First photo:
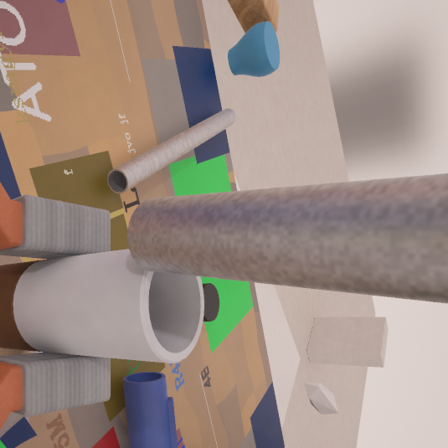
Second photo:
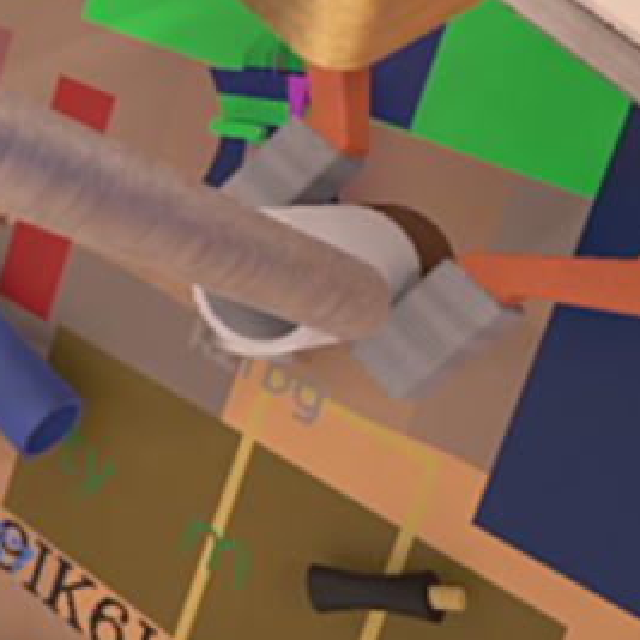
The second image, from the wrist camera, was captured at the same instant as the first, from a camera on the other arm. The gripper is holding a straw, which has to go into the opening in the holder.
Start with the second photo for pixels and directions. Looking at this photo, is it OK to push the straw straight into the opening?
Not yet. Tilt the straw's tail end 13° toward the bottom of the picture and 4° to the far side, pivoting on its tip. Move the straw 3.8 mm toward the top of the picture and 12.6 mm to the far side. Then push it straight in.
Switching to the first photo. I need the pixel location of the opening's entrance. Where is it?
(176, 303)
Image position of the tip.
(154, 235)
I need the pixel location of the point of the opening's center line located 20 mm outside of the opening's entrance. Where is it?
(305, 301)
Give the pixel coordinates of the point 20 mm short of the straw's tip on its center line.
(280, 236)
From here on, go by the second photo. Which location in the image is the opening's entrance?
(254, 280)
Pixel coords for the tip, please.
(347, 298)
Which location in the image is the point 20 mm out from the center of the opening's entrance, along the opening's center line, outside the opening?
(178, 289)
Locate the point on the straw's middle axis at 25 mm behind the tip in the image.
(257, 260)
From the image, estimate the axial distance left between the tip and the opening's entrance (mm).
1.5
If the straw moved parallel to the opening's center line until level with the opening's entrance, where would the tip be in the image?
(352, 297)
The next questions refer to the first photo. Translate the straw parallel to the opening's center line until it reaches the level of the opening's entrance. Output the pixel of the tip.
(146, 236)
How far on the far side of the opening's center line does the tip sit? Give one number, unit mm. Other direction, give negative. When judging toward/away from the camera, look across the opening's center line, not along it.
-7.3
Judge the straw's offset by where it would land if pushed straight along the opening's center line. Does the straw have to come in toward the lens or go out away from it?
out
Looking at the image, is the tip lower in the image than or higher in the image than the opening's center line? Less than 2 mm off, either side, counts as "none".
Higher
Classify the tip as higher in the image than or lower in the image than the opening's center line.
Higher
